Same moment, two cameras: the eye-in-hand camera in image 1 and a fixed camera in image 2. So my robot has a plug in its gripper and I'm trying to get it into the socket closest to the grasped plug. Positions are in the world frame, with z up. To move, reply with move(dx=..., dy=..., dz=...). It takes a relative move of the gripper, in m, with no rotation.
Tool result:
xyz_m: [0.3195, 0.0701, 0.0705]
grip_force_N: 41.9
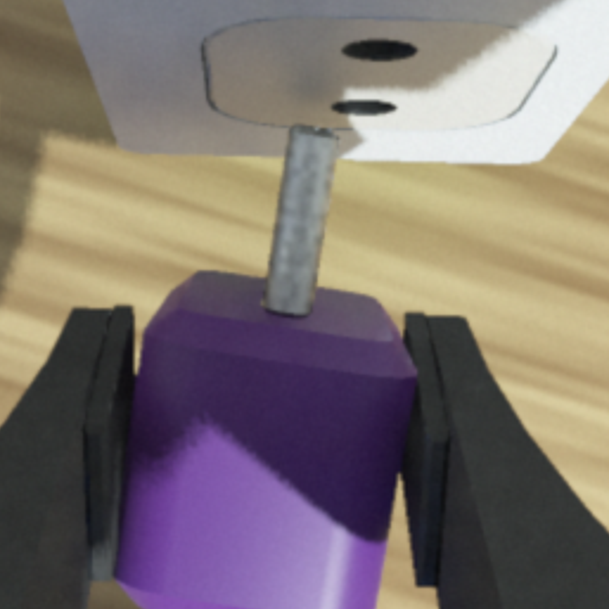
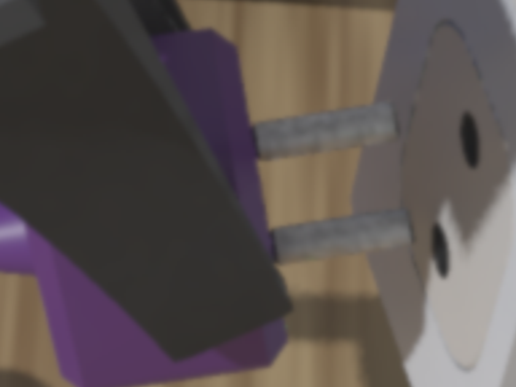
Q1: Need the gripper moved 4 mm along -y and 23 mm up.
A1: move(dx=0.0000, dy=-0.0040, dz=0.0230)
